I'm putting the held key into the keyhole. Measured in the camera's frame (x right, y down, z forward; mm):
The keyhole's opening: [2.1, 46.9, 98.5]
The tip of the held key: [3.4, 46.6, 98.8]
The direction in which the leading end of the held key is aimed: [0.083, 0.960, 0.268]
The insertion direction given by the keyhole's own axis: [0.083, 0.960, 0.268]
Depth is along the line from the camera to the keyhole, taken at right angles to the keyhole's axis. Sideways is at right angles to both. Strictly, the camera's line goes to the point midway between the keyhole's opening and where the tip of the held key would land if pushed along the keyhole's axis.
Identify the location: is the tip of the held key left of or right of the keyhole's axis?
Right

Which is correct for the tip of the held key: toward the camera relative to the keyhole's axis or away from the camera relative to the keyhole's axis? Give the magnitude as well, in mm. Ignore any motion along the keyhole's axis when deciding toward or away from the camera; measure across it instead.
0 mm

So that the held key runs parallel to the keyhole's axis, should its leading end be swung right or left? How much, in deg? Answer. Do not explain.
0 deg

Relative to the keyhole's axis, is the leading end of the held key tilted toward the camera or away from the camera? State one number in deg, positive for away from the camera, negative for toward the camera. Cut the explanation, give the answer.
0
